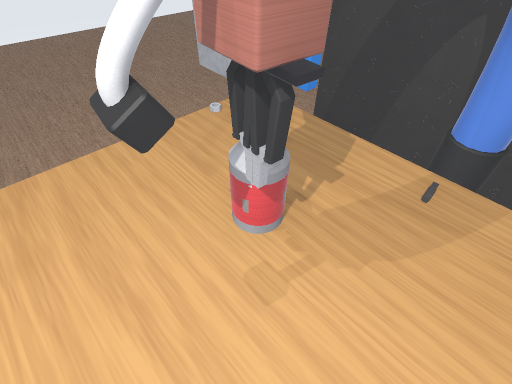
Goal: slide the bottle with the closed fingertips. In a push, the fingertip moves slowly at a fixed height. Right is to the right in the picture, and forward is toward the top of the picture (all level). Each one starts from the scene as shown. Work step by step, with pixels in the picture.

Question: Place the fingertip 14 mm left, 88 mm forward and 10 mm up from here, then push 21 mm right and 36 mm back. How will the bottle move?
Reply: Center of mass: (258, 182)
Path: (243, 119) to (263, 138)
The push is 118 mm up, and the edge of the base is 33 mm past the center of mass.
Tipping takes table friction over about 0.3, and most tables have more.
Answer: It starts to tip over.

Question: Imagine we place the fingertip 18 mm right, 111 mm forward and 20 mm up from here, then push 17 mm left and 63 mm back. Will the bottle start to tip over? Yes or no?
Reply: Center of mass: (258, 182)
Path: (272, 100) to (257, 130)
The push is 129 mm up, and the edge of the base is 33 mm past the center of mass.
Tipping takes table friction over about 0.3, and most tables have more.
Answer: Yes

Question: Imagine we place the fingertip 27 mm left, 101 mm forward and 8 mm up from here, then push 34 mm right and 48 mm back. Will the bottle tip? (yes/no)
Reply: Center of mass: (258, 182)
Path: (232, 114) to (263, 139)
The push is 117 mm up, and the edge of the base is 33 mm past the center of mass.
Tipping takes table friction over about 0.3, and most tables have more.
Answer: yes
